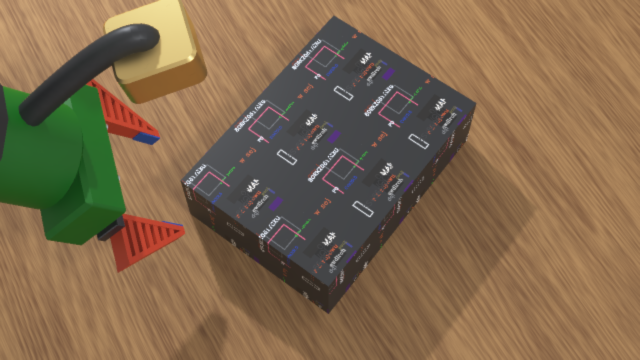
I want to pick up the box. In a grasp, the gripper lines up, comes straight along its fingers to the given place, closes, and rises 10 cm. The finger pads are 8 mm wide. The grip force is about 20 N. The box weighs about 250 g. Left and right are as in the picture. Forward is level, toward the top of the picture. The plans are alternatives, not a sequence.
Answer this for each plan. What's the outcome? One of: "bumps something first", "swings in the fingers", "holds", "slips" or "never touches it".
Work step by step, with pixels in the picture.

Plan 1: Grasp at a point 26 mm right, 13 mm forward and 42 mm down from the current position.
Open fingertips: [205, 156] and [228, 236]
Their height above the table: 35 mm
Way in: clear.
The fingers overlap it by 23 mm from their tips.
They meet a corner or a slope.
That's too steep for friction to hold.
Answer: slips

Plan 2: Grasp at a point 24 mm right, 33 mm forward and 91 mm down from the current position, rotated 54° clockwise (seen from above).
Open fingertips: [195, 232] and [250, 170]
Their height above the table: -14 mm
Way in: a finger hits the table at [235, 144].
Answer: bumps something first
